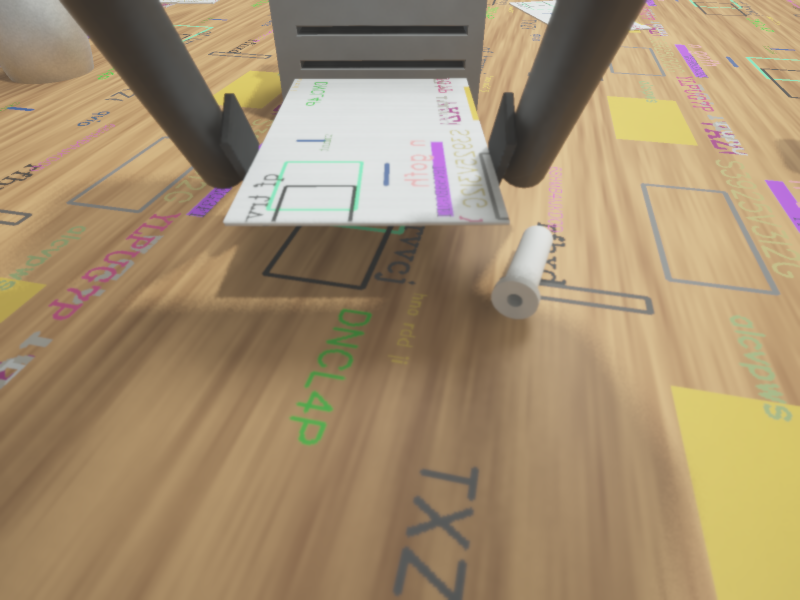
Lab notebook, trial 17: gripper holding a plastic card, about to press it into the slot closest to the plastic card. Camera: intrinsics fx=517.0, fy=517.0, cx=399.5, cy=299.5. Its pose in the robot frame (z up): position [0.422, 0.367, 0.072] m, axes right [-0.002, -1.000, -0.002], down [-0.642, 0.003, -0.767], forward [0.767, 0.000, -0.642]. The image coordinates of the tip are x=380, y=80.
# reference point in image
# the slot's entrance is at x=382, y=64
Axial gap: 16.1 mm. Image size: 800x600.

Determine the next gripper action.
It's lined up and straight, so guide it straight in.
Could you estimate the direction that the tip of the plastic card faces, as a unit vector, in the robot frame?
[1.00, 0.00, 0.00]
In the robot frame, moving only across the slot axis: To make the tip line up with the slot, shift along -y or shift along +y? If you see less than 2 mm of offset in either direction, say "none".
none
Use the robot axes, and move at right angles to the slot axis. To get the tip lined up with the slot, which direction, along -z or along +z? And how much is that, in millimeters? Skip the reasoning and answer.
0.1 mm +z
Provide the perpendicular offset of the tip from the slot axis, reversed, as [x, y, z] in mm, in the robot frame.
[0.0, -0.2, 0.1]
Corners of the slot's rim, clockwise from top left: x=300, y=61, x=464, y=60, x=464, y=68, x=301, y=69
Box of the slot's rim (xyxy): [300, 60, 464, 69]
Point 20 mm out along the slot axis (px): x=381, y=83
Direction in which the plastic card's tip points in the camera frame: [0.00, -0.64, 0.77]
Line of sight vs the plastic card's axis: 17 degrees
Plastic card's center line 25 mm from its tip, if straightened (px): x=378, y=108
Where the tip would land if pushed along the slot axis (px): x=381, y=65
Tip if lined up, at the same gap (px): x=381, y=79
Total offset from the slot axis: 0.2 mm
